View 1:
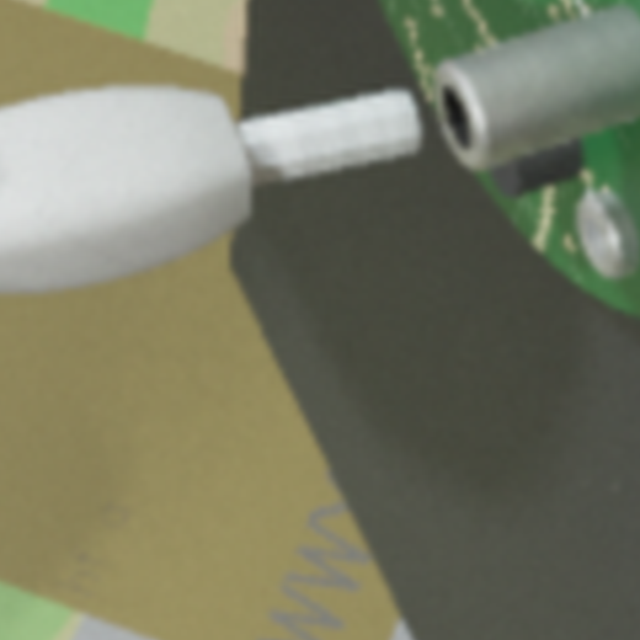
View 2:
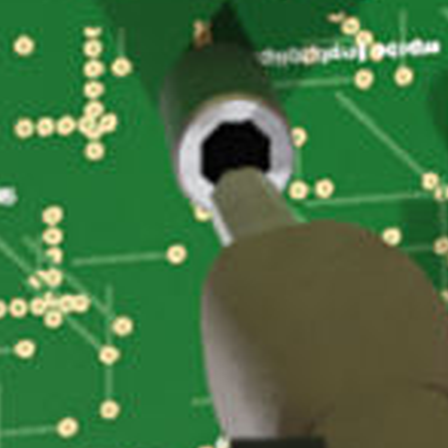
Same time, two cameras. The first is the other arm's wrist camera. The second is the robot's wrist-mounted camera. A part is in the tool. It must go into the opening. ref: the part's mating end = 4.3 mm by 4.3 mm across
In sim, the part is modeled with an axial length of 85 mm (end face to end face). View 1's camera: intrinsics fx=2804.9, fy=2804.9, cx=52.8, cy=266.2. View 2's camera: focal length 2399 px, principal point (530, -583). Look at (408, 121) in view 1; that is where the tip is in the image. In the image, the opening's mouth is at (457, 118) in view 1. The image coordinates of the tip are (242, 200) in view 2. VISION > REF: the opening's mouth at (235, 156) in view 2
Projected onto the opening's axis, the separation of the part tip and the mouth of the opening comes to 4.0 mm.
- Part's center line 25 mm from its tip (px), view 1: (72, 190)
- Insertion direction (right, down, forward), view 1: [0.93, -0.31, 0.17]
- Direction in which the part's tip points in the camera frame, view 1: [0.96, -0.20, 0.17]
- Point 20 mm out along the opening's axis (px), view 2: (267, 254)
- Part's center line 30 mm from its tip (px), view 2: (352, 399)
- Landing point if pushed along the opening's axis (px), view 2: (236, 181)
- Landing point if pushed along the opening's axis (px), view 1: (459, 104)

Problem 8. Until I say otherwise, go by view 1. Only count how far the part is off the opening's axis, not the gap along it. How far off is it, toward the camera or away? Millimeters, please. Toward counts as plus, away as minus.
+1.4 mm

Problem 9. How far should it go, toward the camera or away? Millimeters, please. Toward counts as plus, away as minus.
-1.4 mm

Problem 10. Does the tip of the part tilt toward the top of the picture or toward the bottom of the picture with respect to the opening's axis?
Down

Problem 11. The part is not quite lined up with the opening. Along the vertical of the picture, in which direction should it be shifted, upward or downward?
Downward

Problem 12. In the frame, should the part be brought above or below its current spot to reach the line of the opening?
Below
